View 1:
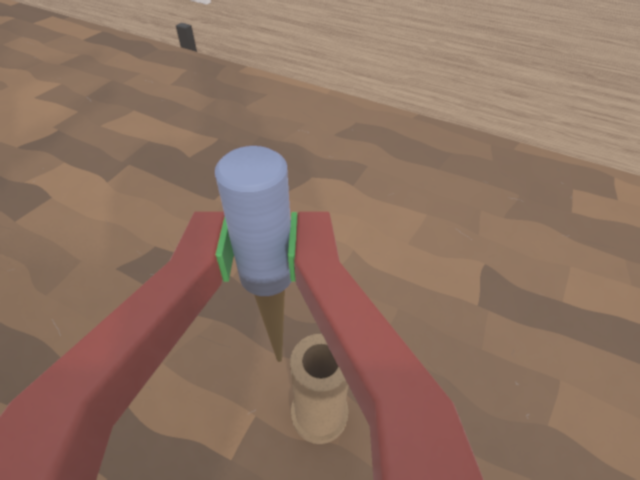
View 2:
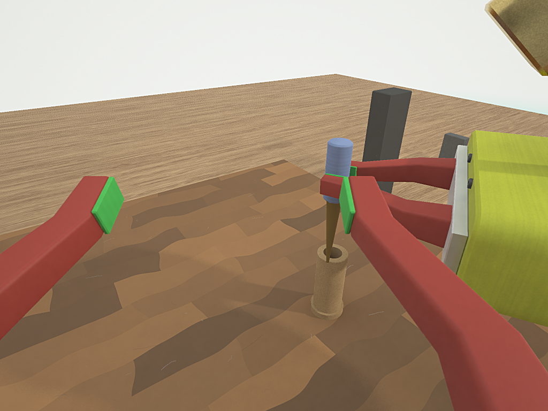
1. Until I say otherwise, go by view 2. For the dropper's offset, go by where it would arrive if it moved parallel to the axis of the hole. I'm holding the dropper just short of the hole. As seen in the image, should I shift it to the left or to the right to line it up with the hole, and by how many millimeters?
To the right, 3.0 mm
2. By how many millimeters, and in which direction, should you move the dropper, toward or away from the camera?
15.0 mm away from the camera
